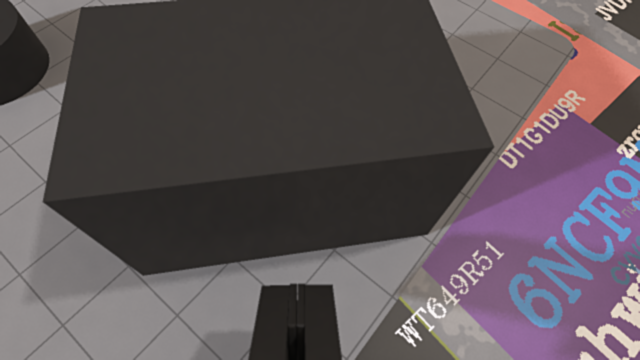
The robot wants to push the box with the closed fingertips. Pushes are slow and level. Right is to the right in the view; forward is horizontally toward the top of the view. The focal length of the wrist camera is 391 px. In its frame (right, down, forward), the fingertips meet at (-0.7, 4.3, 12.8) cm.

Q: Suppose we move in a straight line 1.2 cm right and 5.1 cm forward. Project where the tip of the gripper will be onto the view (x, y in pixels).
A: (330, 175)

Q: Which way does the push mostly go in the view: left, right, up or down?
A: up

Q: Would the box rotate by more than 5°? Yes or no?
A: Yes
